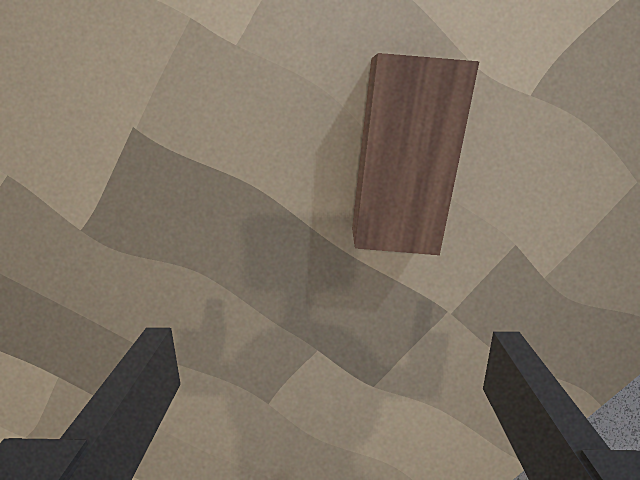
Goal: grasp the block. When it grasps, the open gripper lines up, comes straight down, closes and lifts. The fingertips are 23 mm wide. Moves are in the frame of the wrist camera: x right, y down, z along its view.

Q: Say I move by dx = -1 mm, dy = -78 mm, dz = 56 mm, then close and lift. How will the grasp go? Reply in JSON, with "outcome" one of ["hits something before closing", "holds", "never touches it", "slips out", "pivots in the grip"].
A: {"outcome": "hits something before closing"}

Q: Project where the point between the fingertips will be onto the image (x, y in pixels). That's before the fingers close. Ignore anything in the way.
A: (325, 158)

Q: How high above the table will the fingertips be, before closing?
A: 10 mm

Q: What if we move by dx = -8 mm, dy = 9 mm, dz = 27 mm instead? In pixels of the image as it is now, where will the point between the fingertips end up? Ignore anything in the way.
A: (309, 361)

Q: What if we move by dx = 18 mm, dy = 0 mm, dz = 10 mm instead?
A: (378, 349)

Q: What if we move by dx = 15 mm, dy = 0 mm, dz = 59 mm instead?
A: (358, 321)

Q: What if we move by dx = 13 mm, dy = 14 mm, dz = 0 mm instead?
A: (369, 398)
